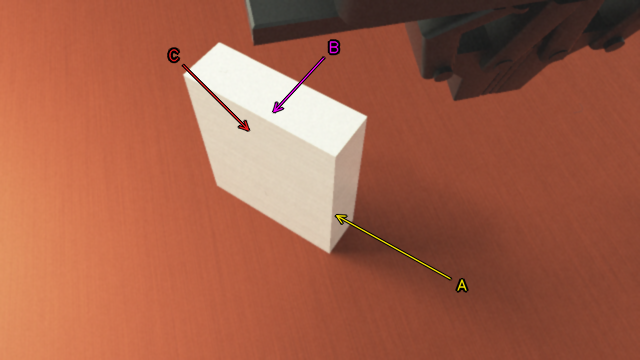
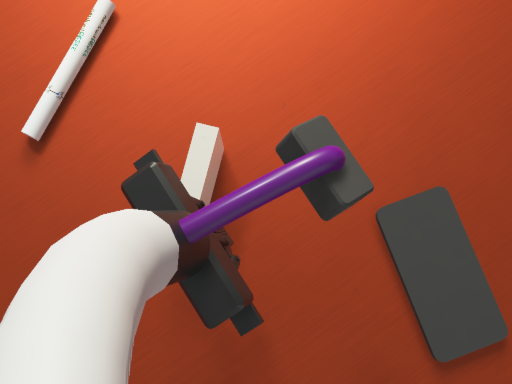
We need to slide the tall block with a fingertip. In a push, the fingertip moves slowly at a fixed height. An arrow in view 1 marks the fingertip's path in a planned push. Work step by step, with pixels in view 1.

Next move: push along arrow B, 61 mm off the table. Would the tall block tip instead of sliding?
Center of mass: [278, 157]
Path: [323, 58] to [274, 111]
The push is 61 mm up, and the edge of the base is 9 mm past the center of mass.
Tipping takes table friction over about 0.1, and most tables have more.
Answer: Yes
